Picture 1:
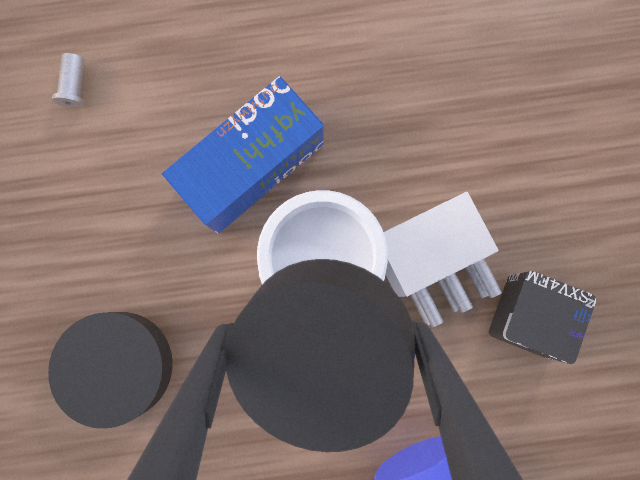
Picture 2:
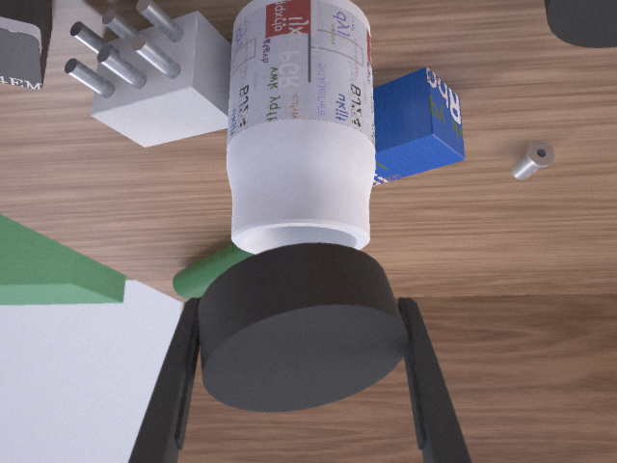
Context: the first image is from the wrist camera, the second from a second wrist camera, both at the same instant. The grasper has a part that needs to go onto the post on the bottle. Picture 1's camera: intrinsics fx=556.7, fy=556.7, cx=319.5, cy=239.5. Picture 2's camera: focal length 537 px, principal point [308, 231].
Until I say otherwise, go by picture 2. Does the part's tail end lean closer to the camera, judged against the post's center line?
yes

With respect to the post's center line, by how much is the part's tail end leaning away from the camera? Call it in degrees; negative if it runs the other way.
-24.7

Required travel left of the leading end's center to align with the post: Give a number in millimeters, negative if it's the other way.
-1

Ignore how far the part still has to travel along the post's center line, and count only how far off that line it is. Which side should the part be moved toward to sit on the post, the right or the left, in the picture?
right

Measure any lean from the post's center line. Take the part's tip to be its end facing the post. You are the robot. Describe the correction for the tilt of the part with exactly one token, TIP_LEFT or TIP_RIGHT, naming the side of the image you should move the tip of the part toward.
TIP_RIGHT

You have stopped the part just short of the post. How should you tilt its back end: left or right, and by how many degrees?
Left, 10.6°

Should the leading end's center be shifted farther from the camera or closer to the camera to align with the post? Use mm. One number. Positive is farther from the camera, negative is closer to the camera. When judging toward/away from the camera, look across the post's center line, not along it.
23

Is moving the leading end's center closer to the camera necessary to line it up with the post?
no

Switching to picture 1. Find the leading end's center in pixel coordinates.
[328, 339]

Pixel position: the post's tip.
[322, 254]

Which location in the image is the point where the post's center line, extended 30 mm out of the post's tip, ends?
[322, 242]

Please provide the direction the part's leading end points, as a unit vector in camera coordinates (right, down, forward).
[0.19, -0.31, 0.93]

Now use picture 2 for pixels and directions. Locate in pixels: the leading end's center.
[294, 304]

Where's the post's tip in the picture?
[300, 243]

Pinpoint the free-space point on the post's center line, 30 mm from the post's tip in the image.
[300, 356]

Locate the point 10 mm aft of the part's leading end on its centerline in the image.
[303, 344]

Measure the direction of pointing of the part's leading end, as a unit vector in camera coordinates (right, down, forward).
[-0.19, -0.73, 0.65]

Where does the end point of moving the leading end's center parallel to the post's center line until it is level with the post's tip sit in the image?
[295, 216]

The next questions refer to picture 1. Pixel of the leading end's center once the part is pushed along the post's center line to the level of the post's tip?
[327, 335]

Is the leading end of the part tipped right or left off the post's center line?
right

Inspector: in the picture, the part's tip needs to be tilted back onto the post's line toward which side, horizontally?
Left

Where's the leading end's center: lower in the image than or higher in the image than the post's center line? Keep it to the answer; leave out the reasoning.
lower

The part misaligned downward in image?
Yes

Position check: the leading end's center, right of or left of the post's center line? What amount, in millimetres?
right, 1 mm

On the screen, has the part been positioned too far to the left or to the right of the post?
It has been positioned too far to the right.
